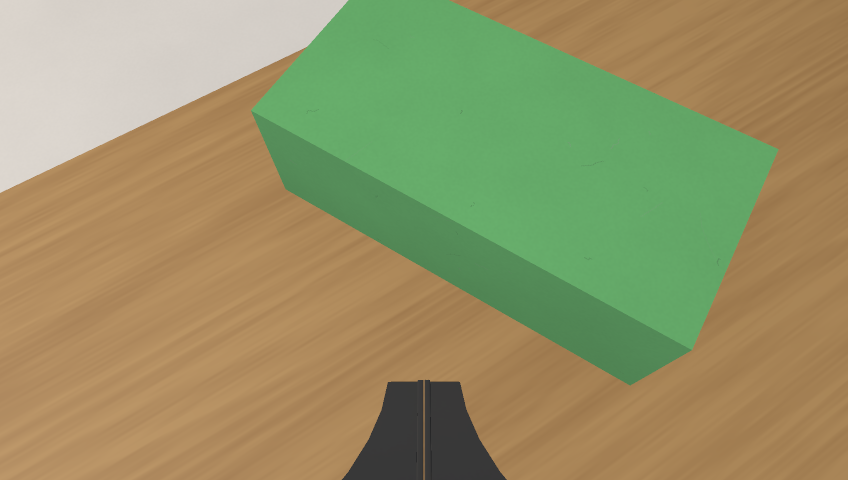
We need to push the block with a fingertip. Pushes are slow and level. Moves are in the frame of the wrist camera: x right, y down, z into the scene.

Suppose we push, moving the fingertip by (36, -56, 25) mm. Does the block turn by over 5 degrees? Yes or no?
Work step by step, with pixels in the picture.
The push goes from (423, 390) to (562, 151).
In the picture, it goes mostly up.
The center of mass is at (500, 171). Projected to the push's height, it's at (499, 178).
The push's line passes right of the center of mass.
Pushing up, right of the center of mass, turns it counterclockwise.
Answer: Yes
